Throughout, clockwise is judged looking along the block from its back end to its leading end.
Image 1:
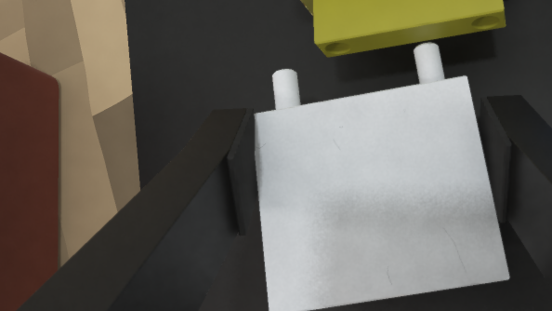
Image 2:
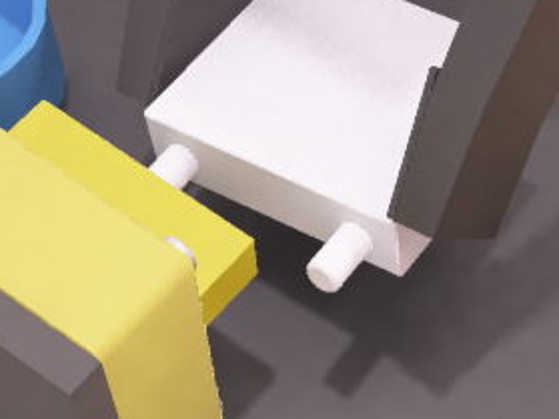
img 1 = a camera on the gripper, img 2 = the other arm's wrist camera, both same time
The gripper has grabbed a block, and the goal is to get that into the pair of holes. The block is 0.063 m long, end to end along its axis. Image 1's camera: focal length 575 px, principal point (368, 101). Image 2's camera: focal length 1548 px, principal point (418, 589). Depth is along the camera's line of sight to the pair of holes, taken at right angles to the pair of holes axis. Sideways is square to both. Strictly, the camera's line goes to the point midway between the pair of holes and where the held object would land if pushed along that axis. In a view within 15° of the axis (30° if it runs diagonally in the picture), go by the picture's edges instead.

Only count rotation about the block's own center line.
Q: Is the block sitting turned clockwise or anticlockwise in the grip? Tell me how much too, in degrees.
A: Anticlockwise, 6°

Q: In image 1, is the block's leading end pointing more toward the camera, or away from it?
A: Away

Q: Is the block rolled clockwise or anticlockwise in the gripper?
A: Anticlockwise
